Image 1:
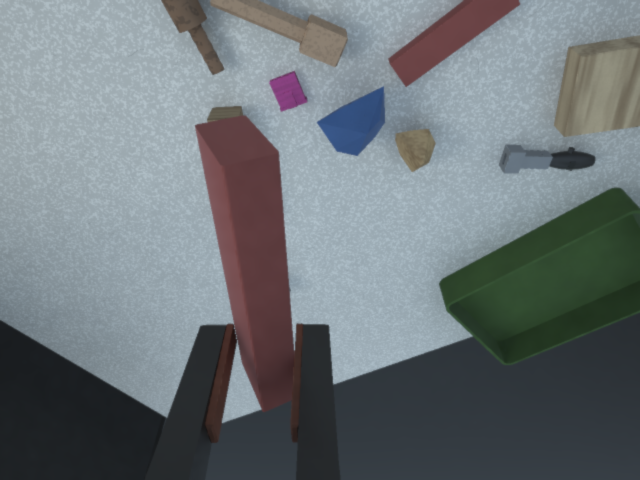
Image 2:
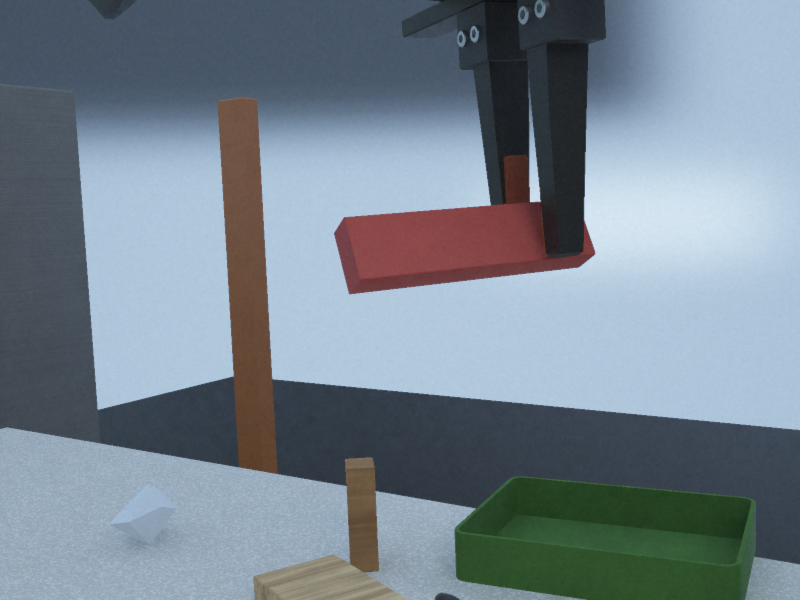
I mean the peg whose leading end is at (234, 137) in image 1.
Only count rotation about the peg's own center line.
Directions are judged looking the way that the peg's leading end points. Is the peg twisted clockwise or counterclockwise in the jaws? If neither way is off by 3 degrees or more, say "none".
clockwise
